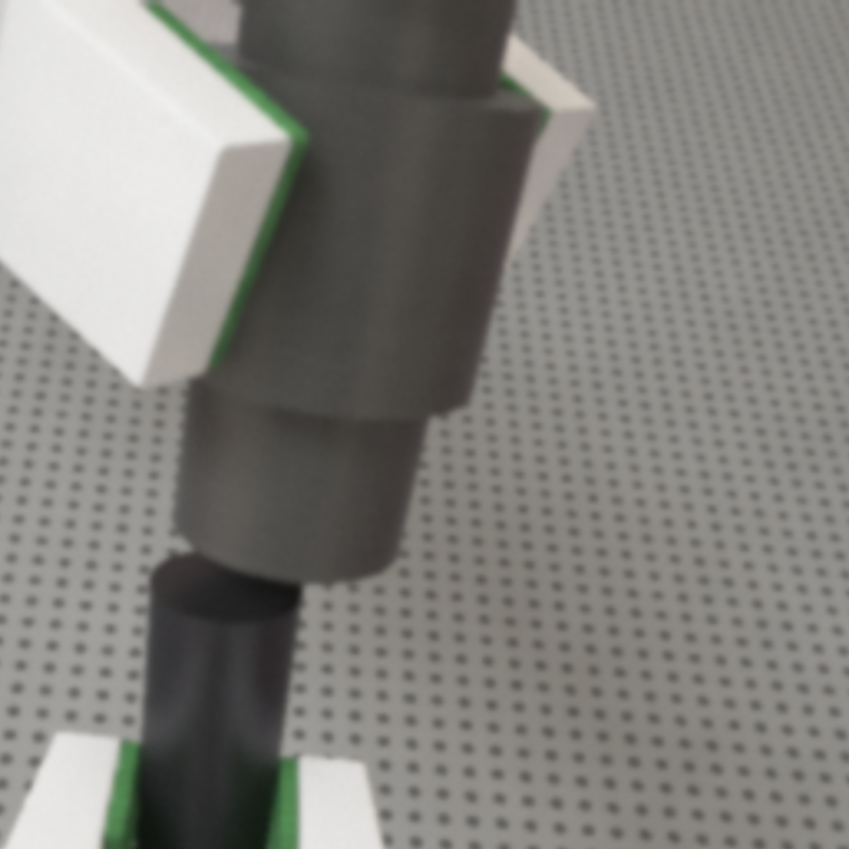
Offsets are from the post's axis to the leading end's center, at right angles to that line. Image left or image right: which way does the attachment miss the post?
Image right

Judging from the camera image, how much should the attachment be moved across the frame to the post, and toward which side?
6.2 mm toward the left

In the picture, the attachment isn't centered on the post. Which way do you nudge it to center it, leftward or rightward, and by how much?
Leftward, 6.2 mm

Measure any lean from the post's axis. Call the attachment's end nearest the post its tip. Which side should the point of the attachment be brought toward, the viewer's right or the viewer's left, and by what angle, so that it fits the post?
The viewer's right, 3°

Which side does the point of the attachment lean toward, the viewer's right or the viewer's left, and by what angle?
The viewer's left, 3°

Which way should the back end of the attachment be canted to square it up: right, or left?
It should be canted left.

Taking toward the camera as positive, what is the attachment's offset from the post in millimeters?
-4.2 mm

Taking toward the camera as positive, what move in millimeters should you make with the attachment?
4.2 mm

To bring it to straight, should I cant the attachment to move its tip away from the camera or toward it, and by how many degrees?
Tip away from the camera, 3°

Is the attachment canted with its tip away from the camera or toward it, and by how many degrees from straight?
Tip toward the camera, 3°

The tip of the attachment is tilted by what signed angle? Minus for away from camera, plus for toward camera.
+3°
